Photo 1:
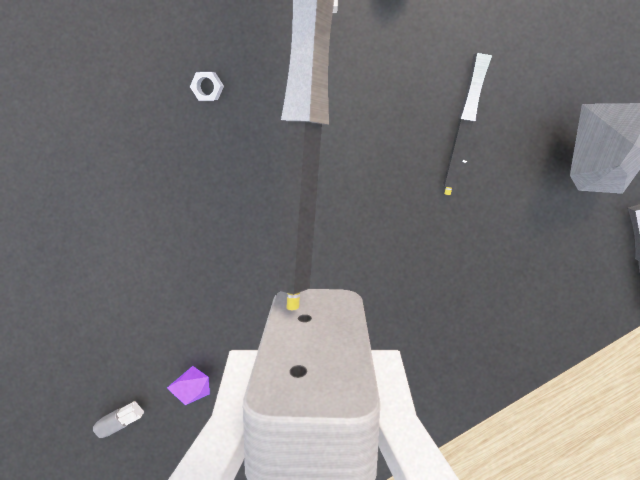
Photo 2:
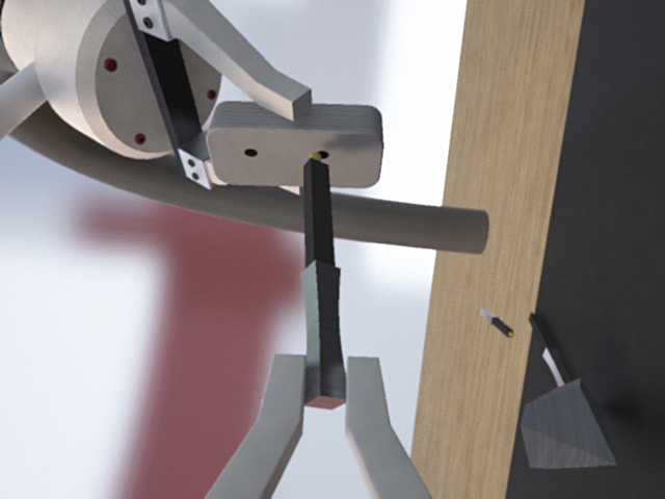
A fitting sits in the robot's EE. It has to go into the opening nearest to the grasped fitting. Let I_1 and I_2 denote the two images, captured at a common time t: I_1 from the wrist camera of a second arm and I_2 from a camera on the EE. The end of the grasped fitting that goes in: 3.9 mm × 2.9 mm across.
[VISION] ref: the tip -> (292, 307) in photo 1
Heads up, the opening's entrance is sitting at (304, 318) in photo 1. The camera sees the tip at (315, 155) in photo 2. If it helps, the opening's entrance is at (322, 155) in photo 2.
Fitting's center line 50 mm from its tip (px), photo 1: (306, 107)
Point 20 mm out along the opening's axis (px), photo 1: (305, 245)
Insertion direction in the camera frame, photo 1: [-0.02, 0.97, 0.26]
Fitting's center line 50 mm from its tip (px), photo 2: (321, 281)
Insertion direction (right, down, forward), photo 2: [0.03, -0.77, 0.63]
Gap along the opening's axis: 3.9 mm
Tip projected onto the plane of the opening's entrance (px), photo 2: (316, 148)
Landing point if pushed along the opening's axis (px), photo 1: (292, 321)
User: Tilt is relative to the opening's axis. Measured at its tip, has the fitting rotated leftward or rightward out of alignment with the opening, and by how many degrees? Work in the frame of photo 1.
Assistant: Leftward, 4°
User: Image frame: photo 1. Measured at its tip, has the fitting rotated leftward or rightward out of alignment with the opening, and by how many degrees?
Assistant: Leftward, 4°
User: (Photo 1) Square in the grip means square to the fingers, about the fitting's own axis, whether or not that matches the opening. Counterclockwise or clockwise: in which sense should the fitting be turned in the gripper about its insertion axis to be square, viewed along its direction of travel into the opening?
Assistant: Counterclockwise
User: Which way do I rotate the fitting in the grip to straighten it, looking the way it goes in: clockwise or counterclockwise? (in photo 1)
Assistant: counterclockwise
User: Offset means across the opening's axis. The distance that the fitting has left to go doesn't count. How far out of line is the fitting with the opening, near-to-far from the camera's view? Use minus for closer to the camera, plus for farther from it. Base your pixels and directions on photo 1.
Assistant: -2.0 mm
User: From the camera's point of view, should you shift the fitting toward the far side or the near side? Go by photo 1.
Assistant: The far side
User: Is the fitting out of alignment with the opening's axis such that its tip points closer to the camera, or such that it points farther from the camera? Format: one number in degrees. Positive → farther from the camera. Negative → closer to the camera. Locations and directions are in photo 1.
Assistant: -4
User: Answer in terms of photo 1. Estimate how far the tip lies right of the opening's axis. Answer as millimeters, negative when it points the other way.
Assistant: -3.1
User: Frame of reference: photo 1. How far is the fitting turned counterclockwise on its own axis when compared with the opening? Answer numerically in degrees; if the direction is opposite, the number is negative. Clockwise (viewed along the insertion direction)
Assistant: -32
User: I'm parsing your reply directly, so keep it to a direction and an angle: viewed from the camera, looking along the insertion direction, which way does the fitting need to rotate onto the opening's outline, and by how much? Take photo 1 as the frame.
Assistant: counterclockwise 32°
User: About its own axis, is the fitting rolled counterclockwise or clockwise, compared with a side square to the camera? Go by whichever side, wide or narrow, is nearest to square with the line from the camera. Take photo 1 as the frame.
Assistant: Clockwise
